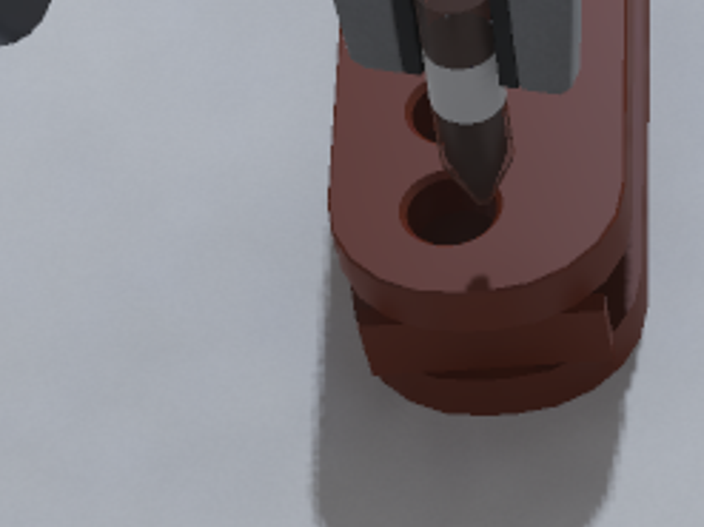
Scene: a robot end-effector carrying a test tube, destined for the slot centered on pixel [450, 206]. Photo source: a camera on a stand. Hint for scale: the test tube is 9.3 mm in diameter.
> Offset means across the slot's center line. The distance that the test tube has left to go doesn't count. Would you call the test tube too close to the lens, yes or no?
Yes
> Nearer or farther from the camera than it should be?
nearer
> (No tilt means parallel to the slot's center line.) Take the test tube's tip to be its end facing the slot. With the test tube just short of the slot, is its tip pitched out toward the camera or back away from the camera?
Back away from the camera
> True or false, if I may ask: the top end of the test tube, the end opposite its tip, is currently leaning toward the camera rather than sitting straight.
True
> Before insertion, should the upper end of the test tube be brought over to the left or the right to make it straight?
left
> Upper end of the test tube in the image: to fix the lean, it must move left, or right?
left
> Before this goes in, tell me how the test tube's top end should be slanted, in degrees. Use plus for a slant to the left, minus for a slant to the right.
+3°
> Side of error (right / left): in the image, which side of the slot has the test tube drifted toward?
Right
